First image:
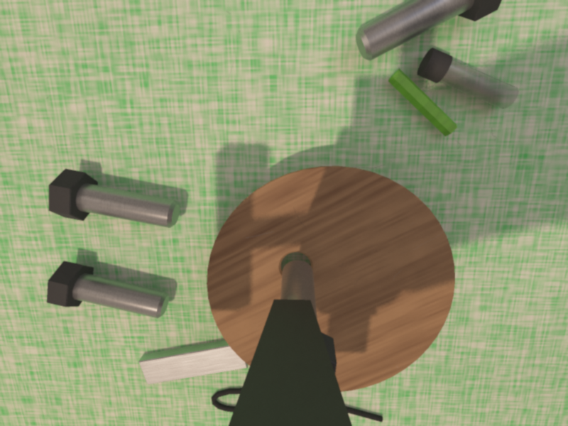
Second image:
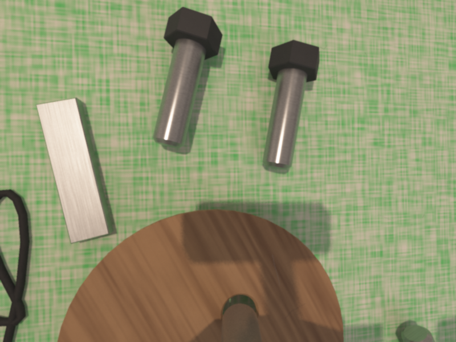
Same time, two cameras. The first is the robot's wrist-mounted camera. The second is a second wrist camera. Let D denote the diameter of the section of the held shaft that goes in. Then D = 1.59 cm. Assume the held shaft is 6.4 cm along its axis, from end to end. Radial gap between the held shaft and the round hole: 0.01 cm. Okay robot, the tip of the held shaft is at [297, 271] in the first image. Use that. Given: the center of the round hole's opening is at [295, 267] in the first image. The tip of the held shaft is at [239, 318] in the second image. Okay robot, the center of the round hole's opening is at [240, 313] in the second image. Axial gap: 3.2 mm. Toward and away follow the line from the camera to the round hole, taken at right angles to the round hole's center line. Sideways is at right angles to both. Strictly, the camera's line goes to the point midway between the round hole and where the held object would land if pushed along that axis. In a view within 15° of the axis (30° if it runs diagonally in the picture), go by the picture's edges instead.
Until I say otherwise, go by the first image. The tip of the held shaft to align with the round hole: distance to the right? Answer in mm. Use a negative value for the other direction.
-1
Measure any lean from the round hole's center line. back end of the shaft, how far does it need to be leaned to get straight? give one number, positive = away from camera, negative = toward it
-9.7°
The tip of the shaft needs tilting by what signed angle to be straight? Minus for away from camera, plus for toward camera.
-9.7°
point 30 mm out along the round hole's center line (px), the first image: [295, 294]
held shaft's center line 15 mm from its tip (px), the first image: [297, 289]
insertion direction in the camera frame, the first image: [0.04, -0.25, 0.97]
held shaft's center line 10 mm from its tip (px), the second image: [240, 332]
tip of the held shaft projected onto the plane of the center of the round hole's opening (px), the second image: [238, 315]
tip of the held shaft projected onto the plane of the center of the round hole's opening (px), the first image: [297, 268]
